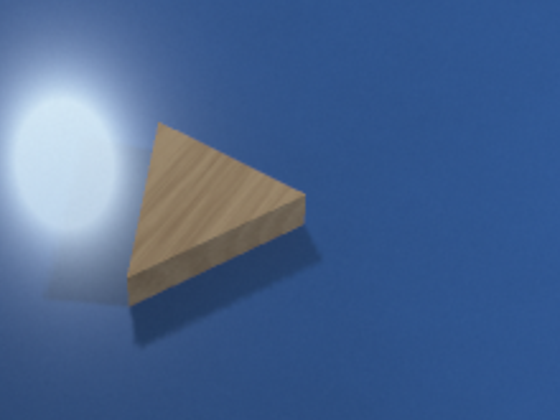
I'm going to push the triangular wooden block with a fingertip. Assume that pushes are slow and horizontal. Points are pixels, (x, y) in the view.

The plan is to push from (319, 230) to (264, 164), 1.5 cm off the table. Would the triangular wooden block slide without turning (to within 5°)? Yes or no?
No
